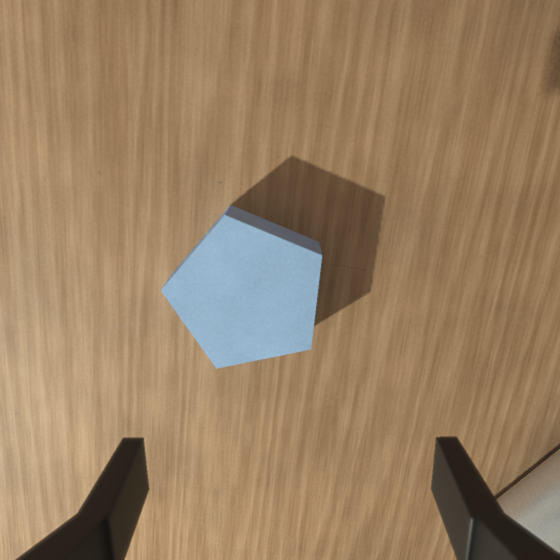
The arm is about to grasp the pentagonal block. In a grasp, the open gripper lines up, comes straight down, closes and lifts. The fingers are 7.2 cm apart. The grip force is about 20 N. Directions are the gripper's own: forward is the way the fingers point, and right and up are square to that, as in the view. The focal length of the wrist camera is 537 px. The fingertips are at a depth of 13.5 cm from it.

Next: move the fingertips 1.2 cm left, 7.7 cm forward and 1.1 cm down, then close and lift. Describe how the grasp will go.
It's held firmly, and lifts cleanly.

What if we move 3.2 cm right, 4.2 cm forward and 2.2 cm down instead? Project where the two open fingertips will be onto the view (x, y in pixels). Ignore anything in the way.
(278, 439) and (492, 438)

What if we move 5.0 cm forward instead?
(183, 367) and (394, 366)

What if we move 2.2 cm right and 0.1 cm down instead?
(233, 467) and (520, 467)

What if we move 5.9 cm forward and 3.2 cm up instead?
(180, 270) and (395, 269)
